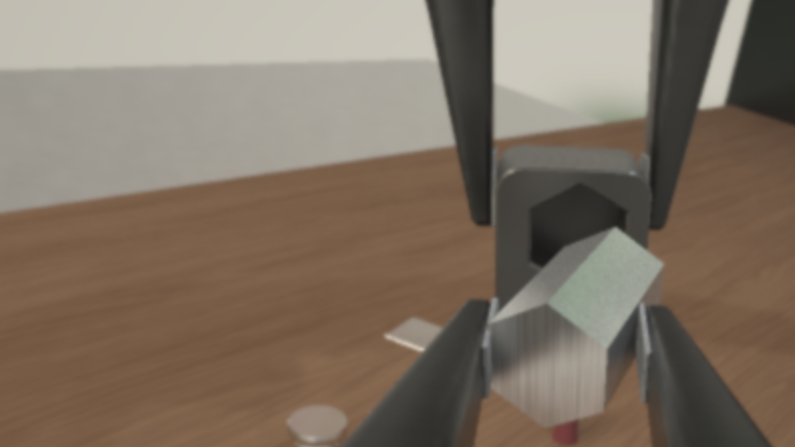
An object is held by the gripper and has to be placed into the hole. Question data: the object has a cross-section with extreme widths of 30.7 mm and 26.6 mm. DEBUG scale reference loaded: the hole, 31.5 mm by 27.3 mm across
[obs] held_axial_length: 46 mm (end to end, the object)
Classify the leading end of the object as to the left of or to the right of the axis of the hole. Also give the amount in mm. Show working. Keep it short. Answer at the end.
Tip at [612, 282], hole at [578, 238]
Gap along the axis ≈ 28.1 mm
Pushed straight in, it lands at [602, 244]
Its miss has a component of 21.5 px to the right
Scale that way ≈ 3.44 px/mm
Offset = 21.5 / 3.44 = 6.2 mm
=> Right, 6.2 mm
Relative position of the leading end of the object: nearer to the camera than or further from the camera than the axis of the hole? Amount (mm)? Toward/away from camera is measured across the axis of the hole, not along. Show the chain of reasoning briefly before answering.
Tip at [612, 282], hole at [578, 238]
Gap along the axis ≈ 28.1 mm
Pushed straight in, it lands at [602, 244]
Its miss has a component of 11.4 px further from the camera
Scale that way ≈ 3.24 px/mm
Offset = 11.4 / 3.24 = 3.5 mm
=> Further, 3.5 mm
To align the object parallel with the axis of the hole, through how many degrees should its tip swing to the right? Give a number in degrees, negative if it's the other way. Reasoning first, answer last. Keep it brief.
Tip at [612, 282]
30 mm back along its center line: [572, 333]
If it were straight, that would be at [626, 334]
The difference has a component of 52.4 px to the left
At about 4.4 px/mm, that's 52.4 / 4.4 = 11.9 mm
Its back end leans asin(11.9 / 30) = 23° that way, so its tip points to the right
=> -23
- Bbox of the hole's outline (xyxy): [530, 189, 626, 285]
